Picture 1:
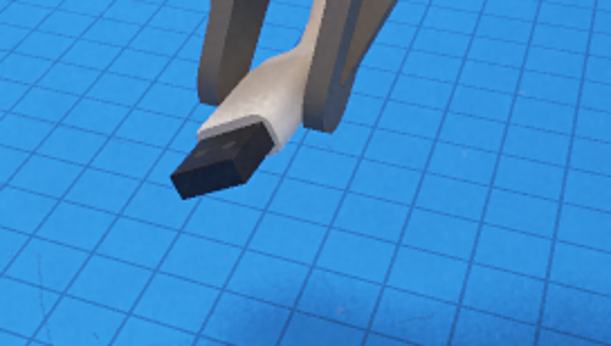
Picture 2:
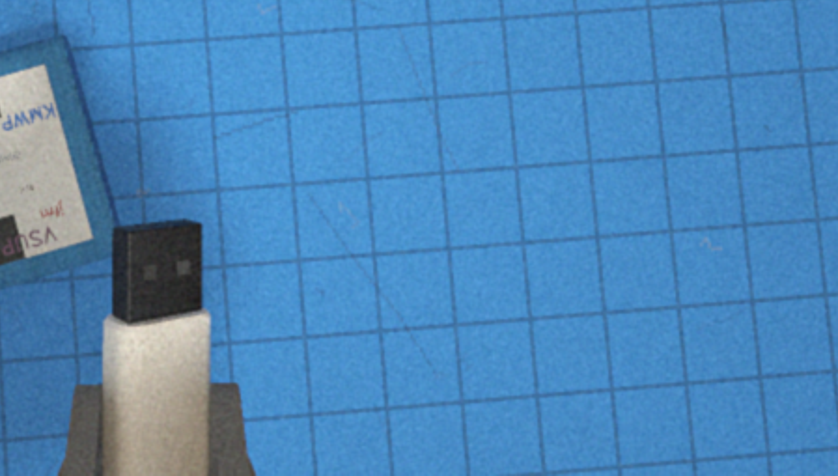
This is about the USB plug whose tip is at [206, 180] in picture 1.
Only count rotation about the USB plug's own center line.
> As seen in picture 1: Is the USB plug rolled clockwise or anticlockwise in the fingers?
anticlockwise

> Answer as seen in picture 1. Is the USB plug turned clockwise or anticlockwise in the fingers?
anticlockwise

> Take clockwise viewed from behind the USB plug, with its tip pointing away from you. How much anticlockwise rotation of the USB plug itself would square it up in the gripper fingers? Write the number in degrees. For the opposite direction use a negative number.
32.0

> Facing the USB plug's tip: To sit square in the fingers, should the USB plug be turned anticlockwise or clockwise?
clockwise
